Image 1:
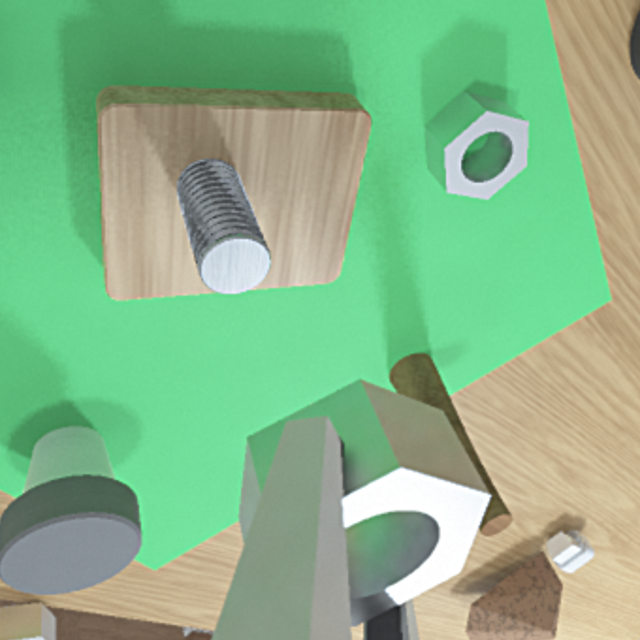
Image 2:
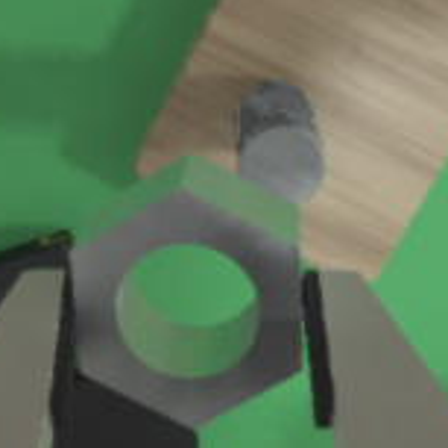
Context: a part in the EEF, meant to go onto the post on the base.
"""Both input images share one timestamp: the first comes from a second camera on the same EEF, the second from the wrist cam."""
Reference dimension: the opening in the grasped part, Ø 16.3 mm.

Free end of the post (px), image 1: x=236, y=267
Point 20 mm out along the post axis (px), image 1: x=257, y=331

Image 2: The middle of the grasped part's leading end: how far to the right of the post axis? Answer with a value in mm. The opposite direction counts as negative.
-13.1

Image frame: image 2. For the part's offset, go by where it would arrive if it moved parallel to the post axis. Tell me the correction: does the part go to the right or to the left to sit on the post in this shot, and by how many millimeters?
To the right, 13.1 millimeters
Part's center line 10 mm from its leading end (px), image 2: x=190, y=299
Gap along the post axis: 61.7 mm

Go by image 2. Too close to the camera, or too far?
Too close.

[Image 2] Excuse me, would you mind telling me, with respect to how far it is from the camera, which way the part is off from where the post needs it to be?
Too near the camera
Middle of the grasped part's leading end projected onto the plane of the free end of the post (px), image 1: x=240, y=206
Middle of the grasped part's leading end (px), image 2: x=197, y=265
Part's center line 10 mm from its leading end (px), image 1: x=365, y=528
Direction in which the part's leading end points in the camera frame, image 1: [-0.31, -0.54, 0.78]

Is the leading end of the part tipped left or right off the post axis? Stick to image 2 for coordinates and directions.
Right
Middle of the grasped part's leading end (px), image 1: x=340, y=461
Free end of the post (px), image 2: x=282, y=167
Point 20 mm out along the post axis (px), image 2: x=288, y=205
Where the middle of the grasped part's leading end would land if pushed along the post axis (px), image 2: x=204, y=130
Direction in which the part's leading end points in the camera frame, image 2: [0.09, -0.28, 0.96]

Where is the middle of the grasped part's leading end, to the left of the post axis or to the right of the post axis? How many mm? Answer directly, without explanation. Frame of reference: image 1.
5.0 mm right
